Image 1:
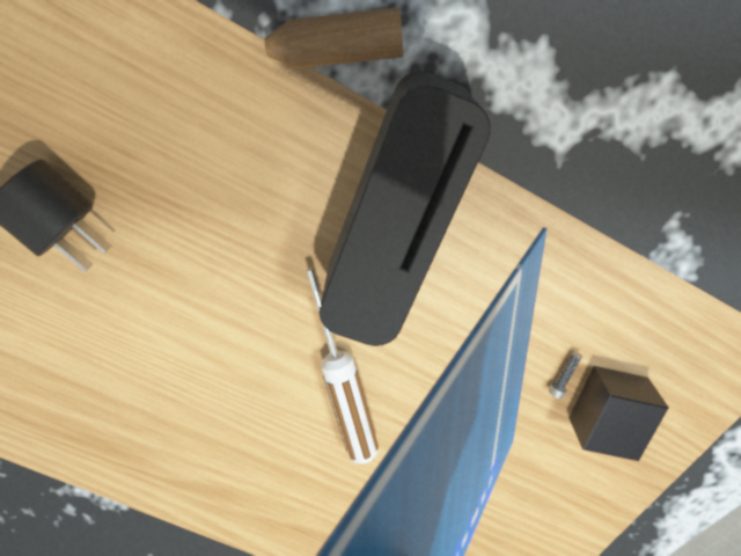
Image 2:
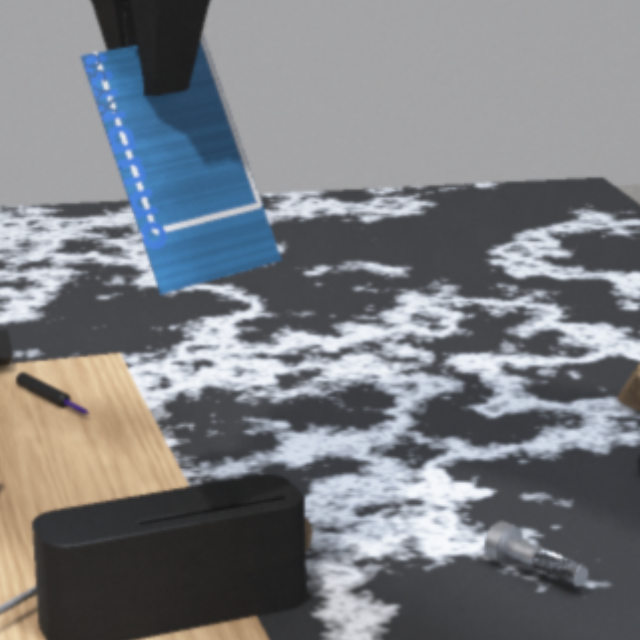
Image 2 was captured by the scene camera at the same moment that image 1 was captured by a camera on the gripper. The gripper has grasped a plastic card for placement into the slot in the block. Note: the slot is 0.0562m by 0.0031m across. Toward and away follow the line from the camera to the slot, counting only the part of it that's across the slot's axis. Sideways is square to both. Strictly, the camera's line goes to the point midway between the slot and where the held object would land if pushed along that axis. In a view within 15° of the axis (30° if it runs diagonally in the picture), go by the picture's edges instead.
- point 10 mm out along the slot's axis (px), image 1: (436, 211)
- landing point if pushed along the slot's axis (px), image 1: (472, 209)
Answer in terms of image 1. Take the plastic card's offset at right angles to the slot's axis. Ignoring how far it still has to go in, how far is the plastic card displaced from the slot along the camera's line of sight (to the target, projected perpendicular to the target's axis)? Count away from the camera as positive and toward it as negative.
+7 mm
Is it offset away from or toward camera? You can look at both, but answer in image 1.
Away
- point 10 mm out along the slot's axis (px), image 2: (212, 483)
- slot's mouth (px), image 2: (213, 509)
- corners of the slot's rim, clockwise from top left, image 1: (463, 123), (472, 127), (408, 271), (400, 268)
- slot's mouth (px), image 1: (434, 201)
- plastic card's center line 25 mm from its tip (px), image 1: (494, 408)
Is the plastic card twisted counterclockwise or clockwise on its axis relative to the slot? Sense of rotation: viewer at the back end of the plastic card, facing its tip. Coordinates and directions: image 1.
counterclockwise
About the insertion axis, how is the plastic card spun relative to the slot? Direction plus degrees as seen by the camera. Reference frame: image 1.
CCW 19°
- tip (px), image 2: (222, 277)
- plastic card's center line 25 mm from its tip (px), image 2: (199, 208)
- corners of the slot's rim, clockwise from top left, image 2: (137, 520), (283, 494), (286, 497), (140, 524)
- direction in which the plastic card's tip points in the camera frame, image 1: [0.44, -0.39, 0.80]
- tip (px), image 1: (527, 343)
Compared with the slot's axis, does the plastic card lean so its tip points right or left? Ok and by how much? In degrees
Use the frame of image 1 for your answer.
24° right
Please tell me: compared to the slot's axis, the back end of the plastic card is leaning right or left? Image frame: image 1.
left
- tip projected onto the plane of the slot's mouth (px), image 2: (231, 522)
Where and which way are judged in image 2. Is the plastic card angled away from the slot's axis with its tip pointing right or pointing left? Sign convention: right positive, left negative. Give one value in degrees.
17
